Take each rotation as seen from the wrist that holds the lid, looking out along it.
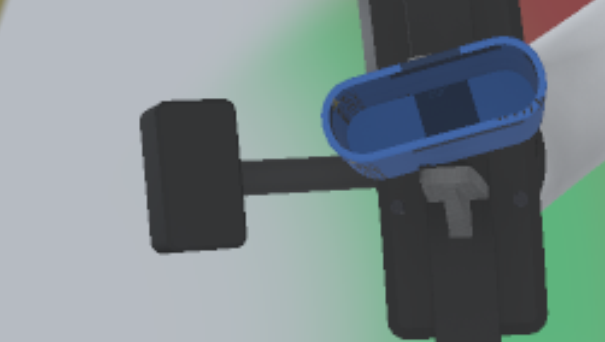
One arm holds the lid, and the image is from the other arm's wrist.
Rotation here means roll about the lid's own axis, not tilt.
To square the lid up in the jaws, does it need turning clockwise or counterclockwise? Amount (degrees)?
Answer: counterclockwise, 11°
